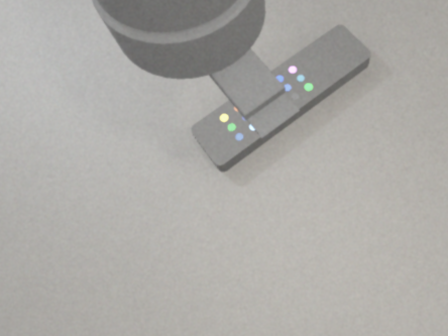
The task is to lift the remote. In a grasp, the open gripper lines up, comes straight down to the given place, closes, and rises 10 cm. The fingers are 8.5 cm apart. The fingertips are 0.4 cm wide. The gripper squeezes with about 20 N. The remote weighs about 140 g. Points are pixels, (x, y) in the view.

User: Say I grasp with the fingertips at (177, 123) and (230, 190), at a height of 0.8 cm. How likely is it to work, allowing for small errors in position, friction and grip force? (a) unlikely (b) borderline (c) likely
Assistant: a
